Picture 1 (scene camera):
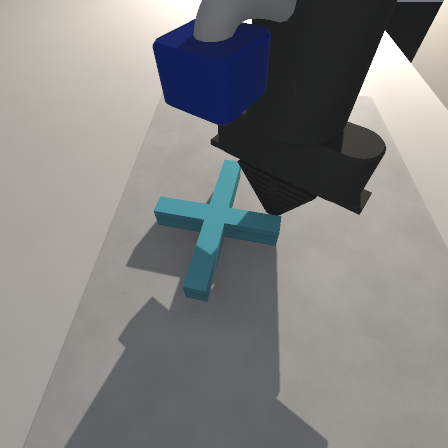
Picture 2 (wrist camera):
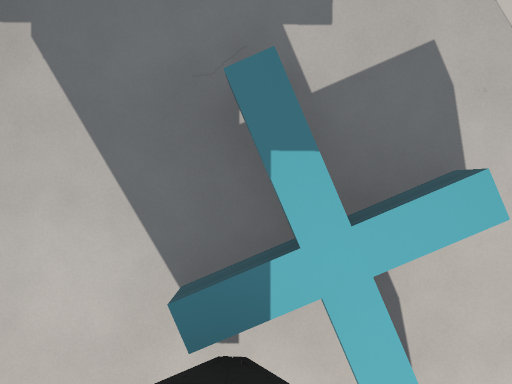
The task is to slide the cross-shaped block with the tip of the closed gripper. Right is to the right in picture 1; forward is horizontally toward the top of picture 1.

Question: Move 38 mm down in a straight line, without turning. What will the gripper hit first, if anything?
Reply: The table
